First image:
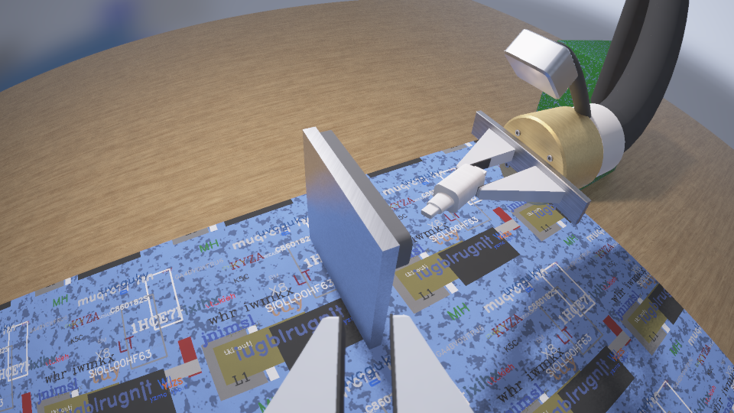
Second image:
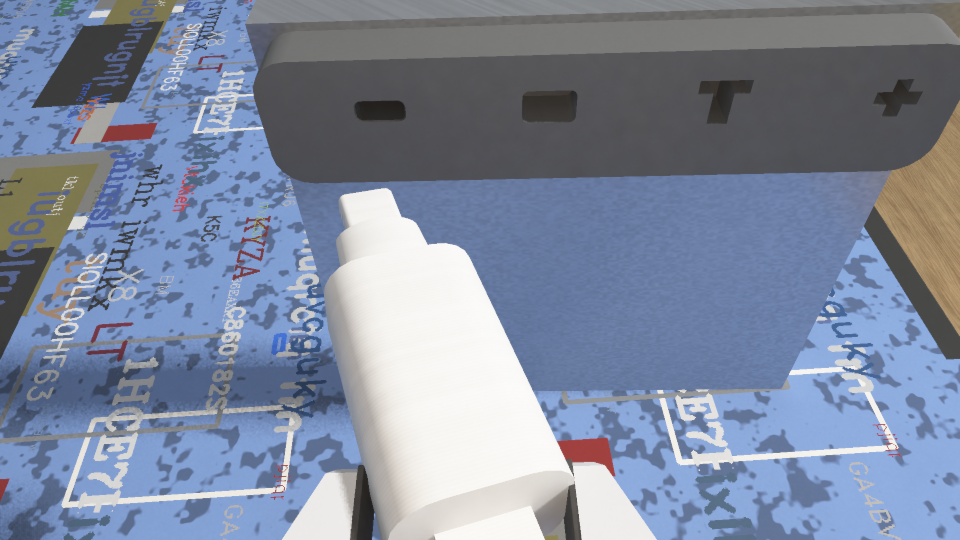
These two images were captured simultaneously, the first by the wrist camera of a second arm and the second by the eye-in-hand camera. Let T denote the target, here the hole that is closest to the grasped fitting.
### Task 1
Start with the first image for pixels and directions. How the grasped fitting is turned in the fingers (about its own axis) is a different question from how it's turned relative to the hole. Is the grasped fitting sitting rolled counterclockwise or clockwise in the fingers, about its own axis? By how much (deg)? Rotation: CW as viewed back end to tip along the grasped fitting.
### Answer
6° clockwise
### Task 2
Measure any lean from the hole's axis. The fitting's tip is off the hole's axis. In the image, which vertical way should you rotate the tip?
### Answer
Up
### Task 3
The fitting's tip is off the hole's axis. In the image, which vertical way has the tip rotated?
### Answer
Down
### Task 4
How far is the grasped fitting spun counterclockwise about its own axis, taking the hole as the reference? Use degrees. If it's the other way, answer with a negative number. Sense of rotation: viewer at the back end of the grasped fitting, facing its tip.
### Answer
-6
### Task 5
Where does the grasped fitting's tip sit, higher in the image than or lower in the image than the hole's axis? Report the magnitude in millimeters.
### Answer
0 mm
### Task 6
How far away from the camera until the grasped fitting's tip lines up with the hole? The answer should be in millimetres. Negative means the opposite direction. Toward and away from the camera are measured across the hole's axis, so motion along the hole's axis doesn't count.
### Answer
0
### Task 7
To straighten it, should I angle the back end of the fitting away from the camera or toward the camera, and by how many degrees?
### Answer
Toward the camera, 12 degrees
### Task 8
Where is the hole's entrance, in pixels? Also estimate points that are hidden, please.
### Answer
[392, 225]
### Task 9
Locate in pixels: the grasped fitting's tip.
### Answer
[425, 214]
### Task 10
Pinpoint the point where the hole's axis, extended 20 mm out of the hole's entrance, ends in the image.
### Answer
[423, 215]
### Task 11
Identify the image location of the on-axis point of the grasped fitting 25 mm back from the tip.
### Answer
[450, 195]
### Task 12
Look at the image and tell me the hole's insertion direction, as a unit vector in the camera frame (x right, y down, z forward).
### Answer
[-0.89, 0.27, -0.36]
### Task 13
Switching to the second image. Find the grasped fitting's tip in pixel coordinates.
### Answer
[364, 200]
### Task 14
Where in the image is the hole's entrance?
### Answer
[380, 111]
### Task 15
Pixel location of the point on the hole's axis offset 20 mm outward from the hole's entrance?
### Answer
[366, 190]
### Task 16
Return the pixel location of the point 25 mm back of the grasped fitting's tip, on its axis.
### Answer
[410, 326]
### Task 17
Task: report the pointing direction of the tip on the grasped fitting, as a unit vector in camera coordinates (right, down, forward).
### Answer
[-0.32, -0.68, 0.66]
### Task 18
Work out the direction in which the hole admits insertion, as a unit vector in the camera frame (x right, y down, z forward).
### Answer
[0.01, -0.73, 0.68]
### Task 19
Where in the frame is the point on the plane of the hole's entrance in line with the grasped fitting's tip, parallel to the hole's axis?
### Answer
[380, 111]
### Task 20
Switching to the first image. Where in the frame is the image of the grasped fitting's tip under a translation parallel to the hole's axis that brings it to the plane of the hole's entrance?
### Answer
[392, 225]
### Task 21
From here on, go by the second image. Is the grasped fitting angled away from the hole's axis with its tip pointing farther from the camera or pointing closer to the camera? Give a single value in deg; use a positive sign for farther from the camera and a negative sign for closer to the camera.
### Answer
6
